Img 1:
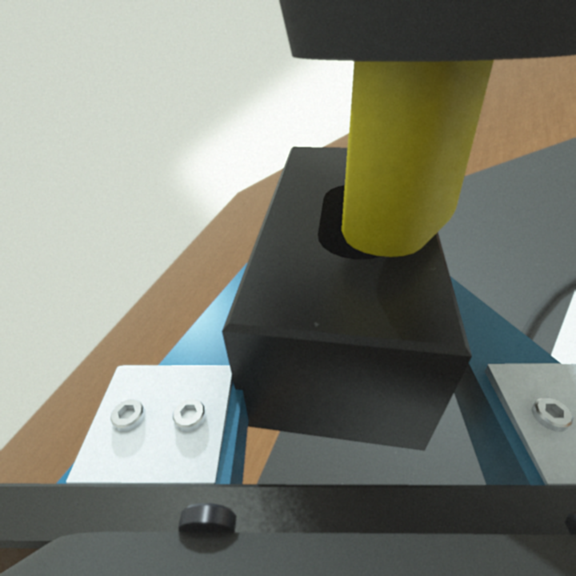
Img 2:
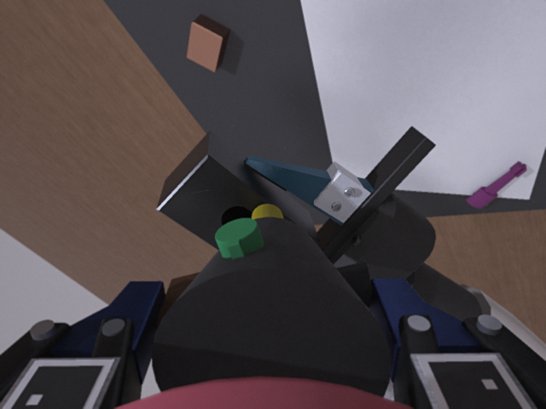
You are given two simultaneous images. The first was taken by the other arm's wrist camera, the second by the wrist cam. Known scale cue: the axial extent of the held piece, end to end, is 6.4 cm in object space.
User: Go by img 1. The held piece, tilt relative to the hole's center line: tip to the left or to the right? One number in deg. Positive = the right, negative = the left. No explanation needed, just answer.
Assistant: +1
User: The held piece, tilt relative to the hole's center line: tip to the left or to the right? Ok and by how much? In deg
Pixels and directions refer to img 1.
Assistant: right, 1°
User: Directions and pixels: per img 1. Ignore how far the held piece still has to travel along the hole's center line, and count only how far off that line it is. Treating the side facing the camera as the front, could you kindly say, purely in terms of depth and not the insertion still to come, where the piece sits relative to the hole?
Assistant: In front of it
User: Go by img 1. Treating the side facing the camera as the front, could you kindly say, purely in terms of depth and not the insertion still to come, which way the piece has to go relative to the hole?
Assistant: Toward the back
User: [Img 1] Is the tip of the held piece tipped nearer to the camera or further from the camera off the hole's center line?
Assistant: nearer
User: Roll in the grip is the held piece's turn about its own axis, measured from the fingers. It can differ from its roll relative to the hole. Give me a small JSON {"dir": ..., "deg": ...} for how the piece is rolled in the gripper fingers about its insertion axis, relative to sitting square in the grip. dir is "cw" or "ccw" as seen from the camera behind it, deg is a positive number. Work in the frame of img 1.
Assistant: {"dir": "ccw", "deg": 15}
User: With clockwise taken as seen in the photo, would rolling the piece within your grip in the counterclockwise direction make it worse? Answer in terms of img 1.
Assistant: Yes
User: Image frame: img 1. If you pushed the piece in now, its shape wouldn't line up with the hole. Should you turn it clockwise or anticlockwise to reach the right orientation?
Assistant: Turn it anticlockwise.
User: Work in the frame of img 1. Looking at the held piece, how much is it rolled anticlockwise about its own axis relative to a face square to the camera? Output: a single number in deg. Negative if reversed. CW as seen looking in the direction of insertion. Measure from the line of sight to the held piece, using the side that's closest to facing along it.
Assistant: -21
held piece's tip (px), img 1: (400, 223)
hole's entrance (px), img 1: (356, 216)
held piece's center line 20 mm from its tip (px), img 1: (426, 66)
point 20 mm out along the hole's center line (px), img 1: (371, 81)
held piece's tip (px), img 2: (271, 229)
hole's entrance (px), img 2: (249, 228)
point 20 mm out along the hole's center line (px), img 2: (252, 262)
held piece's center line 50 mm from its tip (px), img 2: (272, 327)
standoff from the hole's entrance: 2.5 mm
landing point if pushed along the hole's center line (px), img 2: (271, 225)
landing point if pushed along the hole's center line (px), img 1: (397, 237)
